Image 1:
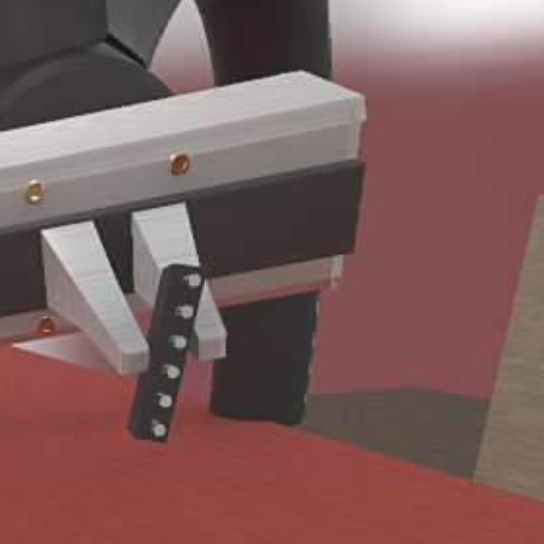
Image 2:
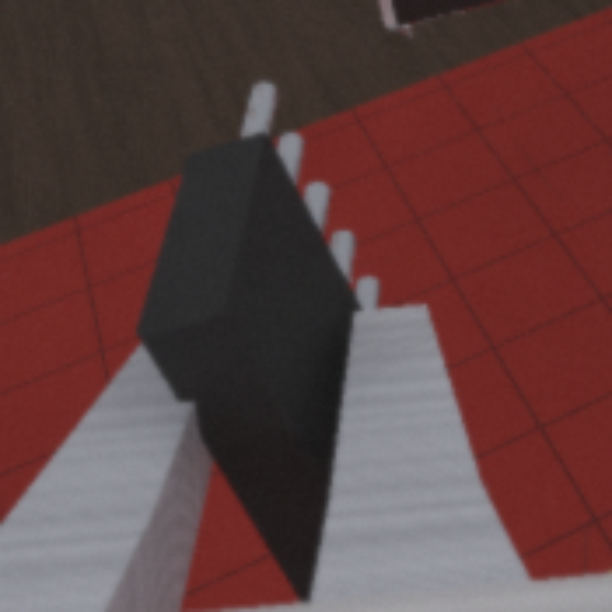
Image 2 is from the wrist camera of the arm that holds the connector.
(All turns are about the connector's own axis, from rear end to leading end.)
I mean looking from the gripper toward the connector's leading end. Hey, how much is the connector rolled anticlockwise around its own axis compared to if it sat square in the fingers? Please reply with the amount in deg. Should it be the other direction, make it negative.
+18
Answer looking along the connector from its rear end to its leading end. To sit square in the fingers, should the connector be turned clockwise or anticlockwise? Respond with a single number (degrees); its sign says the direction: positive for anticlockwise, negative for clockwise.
-18
